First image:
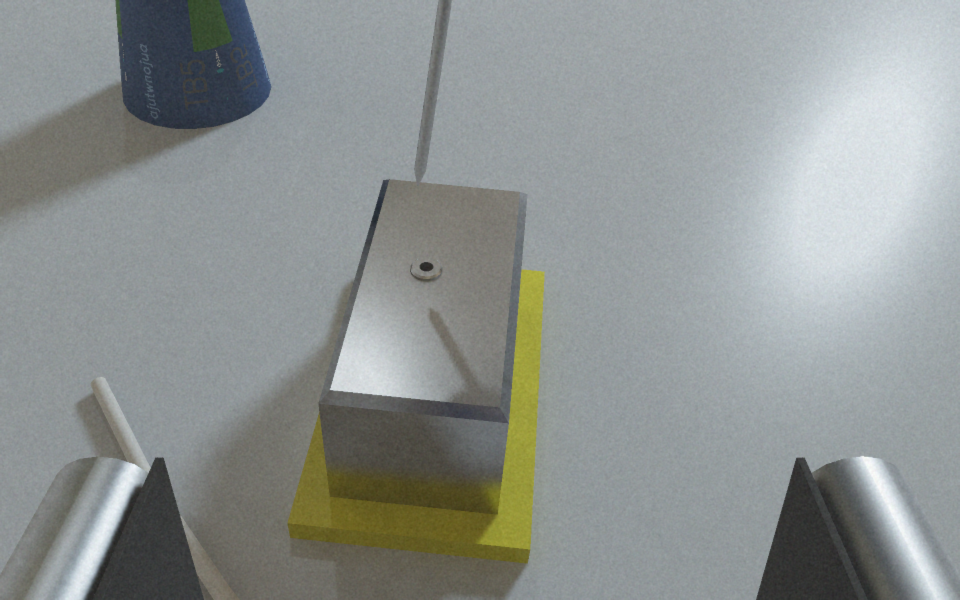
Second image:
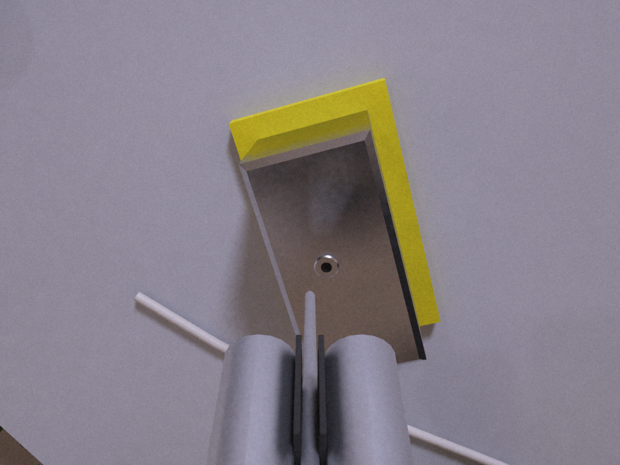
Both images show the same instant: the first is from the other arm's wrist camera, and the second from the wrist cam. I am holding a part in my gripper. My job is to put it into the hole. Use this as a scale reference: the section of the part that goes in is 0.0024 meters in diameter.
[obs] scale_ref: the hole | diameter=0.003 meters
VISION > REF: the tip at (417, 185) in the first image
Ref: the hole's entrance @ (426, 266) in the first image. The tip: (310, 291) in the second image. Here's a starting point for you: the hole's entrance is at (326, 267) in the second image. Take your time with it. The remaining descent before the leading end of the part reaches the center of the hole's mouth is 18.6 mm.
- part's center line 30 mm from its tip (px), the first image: (439, 40)
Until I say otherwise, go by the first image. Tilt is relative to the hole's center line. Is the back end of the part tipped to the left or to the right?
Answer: right
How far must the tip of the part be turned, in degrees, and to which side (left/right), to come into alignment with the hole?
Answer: 7 degrees, right
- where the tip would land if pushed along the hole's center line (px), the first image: (417, 256)
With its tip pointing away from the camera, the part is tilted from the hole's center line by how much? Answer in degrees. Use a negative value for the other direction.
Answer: -6
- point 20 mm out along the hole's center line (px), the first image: (427, 190)
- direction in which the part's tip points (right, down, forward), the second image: [0.00, -0.22, 0.97]
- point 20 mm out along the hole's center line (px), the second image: (322, 303)
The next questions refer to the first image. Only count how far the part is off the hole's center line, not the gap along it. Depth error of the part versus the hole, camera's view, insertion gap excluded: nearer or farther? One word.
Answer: farther
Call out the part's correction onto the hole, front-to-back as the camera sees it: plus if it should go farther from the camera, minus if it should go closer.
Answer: -3 mm
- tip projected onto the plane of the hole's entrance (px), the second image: (315, 259)
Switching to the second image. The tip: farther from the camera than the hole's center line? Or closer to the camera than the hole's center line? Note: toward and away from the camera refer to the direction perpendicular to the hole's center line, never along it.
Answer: closer
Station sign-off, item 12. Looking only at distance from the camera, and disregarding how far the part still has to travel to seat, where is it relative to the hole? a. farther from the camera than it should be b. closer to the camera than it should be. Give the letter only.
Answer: b
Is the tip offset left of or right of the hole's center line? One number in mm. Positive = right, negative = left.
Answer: -3
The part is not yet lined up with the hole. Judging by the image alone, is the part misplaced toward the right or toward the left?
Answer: Toward the left
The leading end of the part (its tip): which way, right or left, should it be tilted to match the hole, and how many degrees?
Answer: Right, 3°
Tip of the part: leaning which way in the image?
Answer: Left
